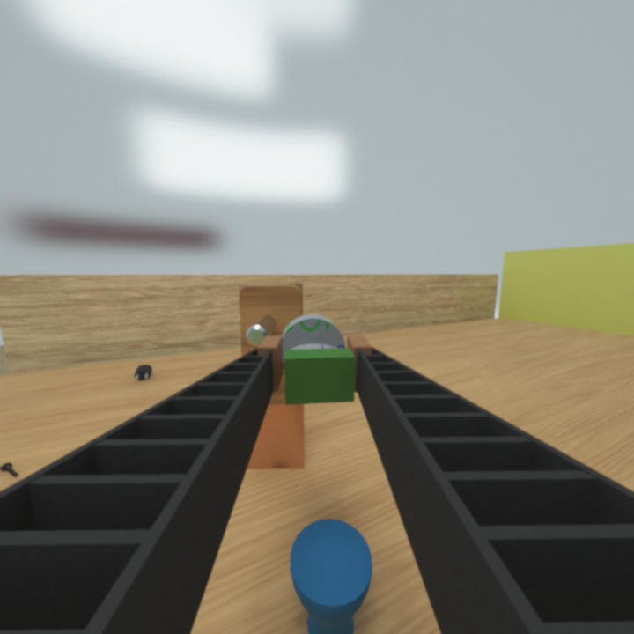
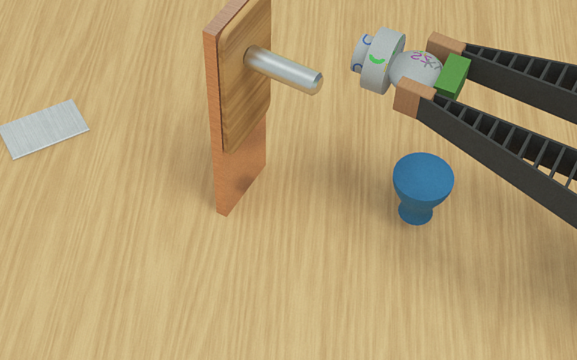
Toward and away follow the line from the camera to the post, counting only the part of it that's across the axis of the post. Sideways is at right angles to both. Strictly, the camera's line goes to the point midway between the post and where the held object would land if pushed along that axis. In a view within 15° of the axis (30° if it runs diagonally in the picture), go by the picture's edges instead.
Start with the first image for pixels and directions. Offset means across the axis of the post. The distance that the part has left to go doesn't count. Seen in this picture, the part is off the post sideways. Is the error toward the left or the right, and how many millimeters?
Toward the right, 32 mm
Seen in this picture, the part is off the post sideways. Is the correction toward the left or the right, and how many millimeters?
Toward the left, 32 mm
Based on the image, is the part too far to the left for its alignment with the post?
No
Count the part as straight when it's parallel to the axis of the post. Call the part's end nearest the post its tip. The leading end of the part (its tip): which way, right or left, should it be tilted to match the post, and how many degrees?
Right, 4°
